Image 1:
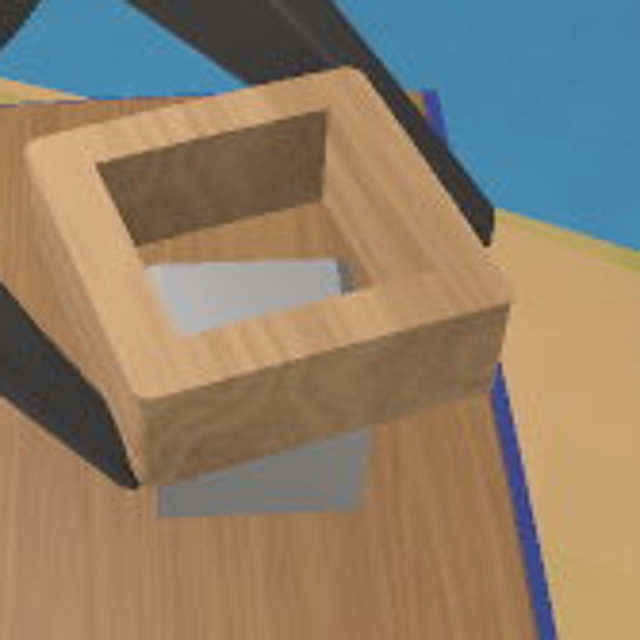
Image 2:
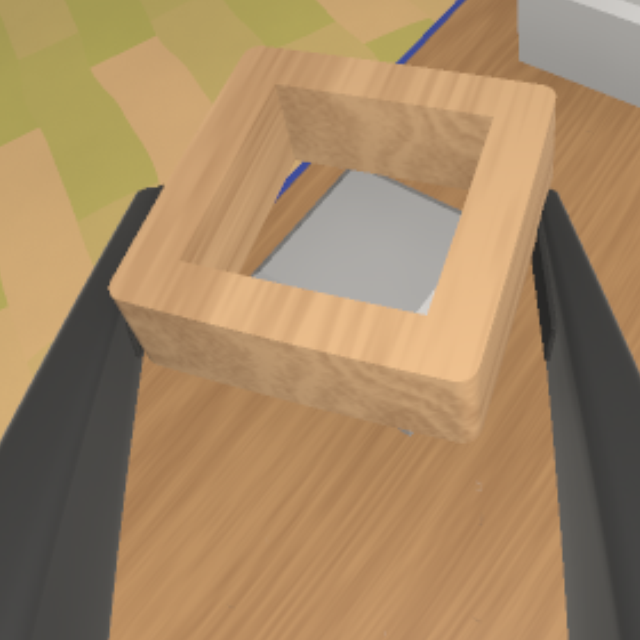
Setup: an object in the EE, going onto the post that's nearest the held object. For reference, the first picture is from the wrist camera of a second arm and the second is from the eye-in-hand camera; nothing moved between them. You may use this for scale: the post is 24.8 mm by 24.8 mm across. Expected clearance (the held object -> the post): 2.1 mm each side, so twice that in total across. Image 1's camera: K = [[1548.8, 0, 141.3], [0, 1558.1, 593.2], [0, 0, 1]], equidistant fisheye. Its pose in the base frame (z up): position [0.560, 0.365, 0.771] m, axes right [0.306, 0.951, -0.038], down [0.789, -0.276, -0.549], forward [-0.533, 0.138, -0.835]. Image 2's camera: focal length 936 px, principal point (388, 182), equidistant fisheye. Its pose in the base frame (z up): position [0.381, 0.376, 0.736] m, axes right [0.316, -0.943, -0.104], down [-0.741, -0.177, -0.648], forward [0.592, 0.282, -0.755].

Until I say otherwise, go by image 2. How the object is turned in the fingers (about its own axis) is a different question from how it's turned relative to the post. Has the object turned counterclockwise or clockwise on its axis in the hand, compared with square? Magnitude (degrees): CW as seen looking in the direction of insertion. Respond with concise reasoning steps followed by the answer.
Across its lower end, its midline runs from (210, 230) to (521, 293)
Square in the fingers, that would run from (197, 269) to (525, 250)
So it's rolled about 18° clockwise
Answer: clockwise, 18 degrees

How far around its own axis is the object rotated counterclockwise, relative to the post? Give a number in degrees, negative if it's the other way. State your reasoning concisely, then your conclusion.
Across its lower end, its midline runs from (210, 230) to (521, 293)
Matched to the post, that would run from (235, 196) to (501, 334)
So it's rolled about 17° counterclockwise
Answer: 17

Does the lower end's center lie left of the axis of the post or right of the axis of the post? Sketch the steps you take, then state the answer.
Lower end at (358, 261), post at (371, 248)
Gap along the axis ≈ 0.1 mm
Pushed straight on, it lands at (358, 261)
Its miss has a component of 16.0 px left
Scale that way ≈ 7.78 px/mm
Offset = 16.0 / 7.78 = 2.1 mm
Answer: left
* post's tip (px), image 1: (256, 324)
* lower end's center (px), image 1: (257, 307)
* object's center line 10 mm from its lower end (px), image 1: (258, 245)
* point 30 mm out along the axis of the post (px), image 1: (260, 123)
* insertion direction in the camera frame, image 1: [0.04, 0.55, 0.83]
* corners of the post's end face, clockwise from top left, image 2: (354, 166), (483, 225), (391, 344), (260, 271)
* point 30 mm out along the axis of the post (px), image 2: (338, 78)
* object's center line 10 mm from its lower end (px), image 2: (347, 212)
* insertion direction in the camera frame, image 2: [0.10, 0.65, 0.75]
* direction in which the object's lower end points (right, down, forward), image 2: [0.10, 0.65, 0.75]
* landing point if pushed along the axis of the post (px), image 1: (257, 307)
